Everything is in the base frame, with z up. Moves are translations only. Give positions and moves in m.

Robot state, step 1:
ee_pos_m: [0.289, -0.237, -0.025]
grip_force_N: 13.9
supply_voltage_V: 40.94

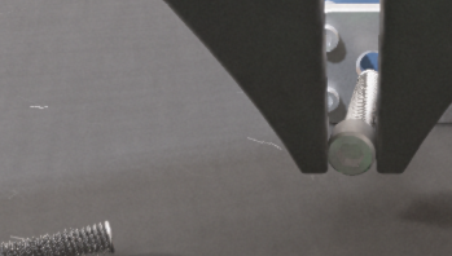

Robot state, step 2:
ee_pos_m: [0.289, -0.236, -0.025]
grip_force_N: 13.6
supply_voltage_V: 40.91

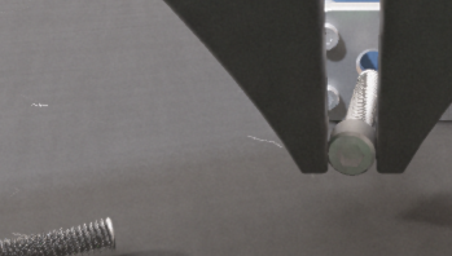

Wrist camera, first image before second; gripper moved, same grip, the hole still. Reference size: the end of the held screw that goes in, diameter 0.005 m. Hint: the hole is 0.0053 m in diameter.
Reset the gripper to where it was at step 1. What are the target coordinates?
[0.289, -0.237, -0.025]
